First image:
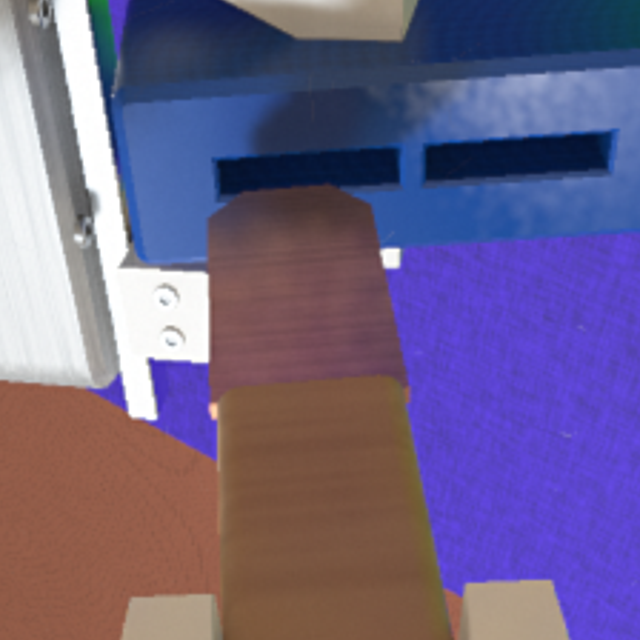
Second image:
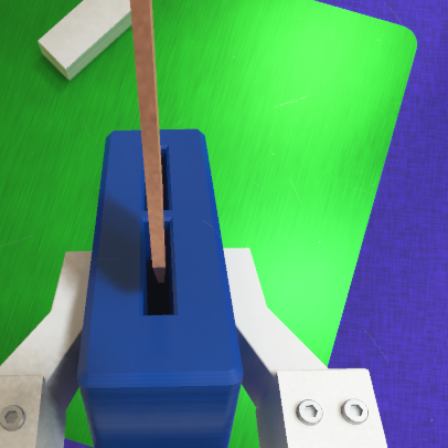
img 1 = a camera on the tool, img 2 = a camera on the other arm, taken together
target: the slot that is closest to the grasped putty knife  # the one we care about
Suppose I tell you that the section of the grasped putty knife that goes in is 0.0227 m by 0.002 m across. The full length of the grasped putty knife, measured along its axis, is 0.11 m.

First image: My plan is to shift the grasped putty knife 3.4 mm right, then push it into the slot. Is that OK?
Not yet. Tilt the grasped putty knife's rear end 2 deg left and 2 deg away from the camera, pivoting on its tip. Then make that move, and slide it straight in.
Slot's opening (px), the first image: [309, 173]
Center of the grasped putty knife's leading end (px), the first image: [286, 191]
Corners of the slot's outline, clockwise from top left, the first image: [216, 161], [401, 148], [400, 185], [220, 198]
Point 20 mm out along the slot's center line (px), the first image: [313, 247]
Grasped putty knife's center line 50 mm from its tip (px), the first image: [308, 389]
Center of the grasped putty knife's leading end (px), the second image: [160, 259]
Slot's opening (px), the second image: [157, 261]
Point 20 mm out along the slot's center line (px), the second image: [155, 168]
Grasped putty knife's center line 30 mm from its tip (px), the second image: [149, 90]
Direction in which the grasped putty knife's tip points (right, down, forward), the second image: [0.06, 0.70, 0.71]
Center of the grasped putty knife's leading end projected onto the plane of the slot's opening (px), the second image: [160, 273]
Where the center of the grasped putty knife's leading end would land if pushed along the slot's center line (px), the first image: [285, 179]

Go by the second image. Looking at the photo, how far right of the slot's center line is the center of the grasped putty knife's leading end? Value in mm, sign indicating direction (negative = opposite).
0.6
